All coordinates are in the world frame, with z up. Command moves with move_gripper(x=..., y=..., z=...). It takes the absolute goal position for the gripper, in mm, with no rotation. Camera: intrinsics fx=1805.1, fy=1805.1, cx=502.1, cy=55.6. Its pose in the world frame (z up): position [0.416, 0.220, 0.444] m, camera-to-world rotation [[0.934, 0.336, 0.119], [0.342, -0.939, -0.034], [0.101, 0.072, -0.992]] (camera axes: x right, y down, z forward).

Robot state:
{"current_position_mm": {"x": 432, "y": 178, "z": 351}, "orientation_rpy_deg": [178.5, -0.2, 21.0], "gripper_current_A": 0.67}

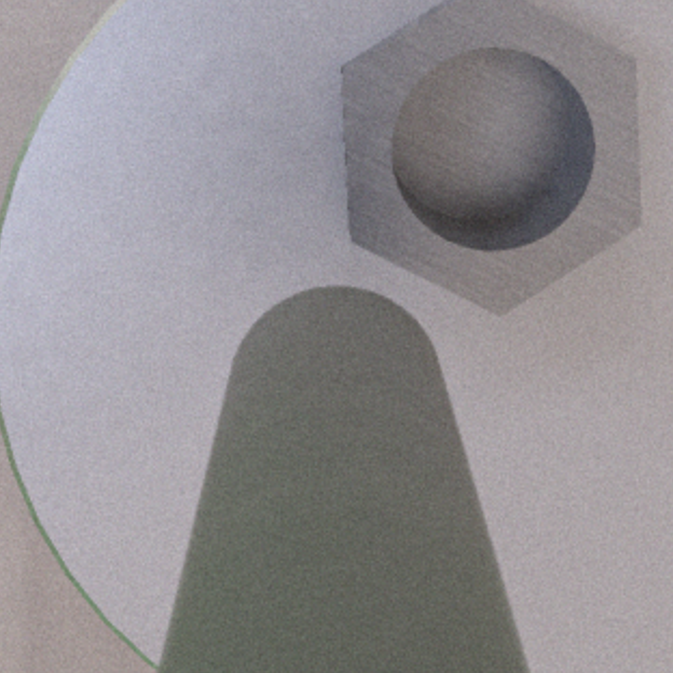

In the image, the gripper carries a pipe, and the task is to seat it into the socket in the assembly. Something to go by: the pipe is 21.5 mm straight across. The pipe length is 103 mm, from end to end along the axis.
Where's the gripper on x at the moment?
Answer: 432
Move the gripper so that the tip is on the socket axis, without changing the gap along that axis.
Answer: move_gripper(x=445, y=202, z=351)
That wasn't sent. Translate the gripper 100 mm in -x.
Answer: move_gripper(x=332, y=178, z=351)
